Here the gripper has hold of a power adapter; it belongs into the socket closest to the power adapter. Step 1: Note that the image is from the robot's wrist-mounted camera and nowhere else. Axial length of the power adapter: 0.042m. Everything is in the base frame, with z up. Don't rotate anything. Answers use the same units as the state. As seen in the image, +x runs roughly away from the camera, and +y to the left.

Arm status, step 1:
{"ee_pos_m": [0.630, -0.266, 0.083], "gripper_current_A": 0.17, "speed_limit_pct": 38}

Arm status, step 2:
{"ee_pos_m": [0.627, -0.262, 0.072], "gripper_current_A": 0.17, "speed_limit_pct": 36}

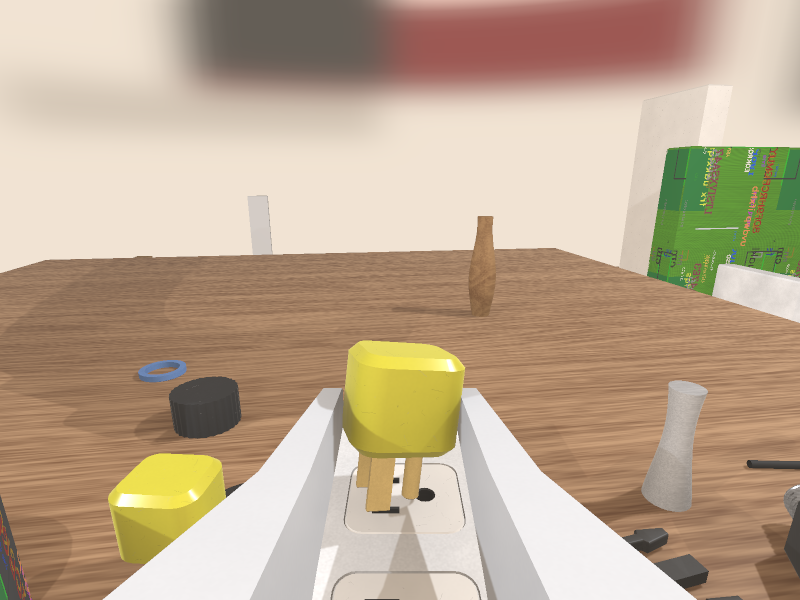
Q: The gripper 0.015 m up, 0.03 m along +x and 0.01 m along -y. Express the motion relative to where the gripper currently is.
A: [0.030, -0.010, 0.015]
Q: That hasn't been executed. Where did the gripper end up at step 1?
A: [0.630, -0.266, 0.083]
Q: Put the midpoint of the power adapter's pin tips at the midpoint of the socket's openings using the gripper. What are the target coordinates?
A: [0.630, -0.266, 0.070]
